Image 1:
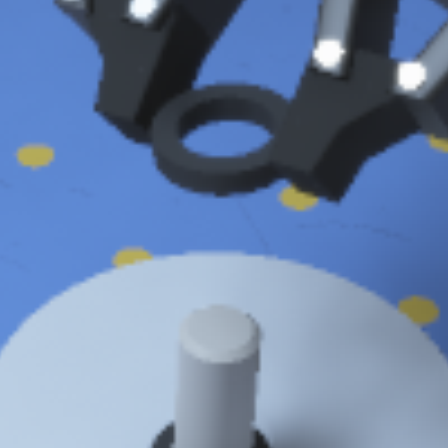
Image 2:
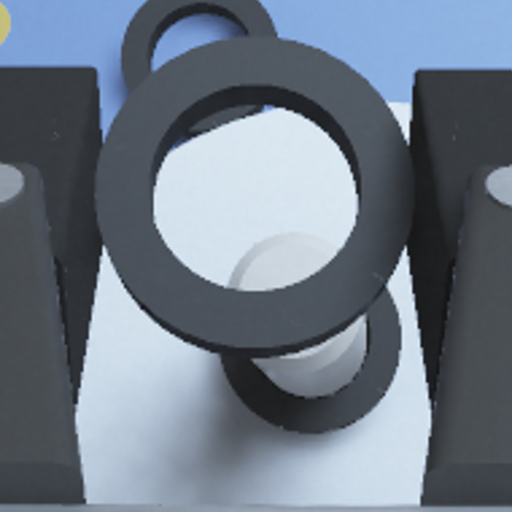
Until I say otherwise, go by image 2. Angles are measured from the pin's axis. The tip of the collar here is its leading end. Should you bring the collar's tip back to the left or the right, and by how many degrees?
The right, 5°

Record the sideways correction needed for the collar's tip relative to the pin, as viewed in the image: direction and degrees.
Right, 5°

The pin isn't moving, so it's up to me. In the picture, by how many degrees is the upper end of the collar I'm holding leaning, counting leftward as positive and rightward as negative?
-5°

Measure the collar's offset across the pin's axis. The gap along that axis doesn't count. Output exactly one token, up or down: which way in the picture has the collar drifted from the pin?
up

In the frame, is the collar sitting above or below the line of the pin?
Above
